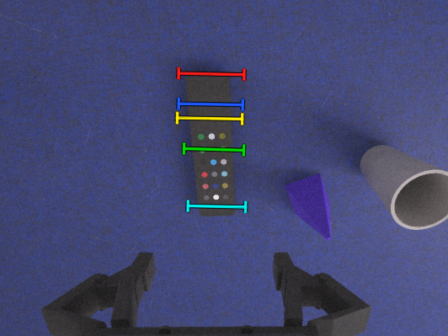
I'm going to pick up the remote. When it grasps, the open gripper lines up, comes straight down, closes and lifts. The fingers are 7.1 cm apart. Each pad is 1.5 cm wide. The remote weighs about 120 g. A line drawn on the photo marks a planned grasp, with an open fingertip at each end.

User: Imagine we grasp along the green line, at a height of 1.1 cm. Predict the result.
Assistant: It's held firmly, and lifts cleanly.
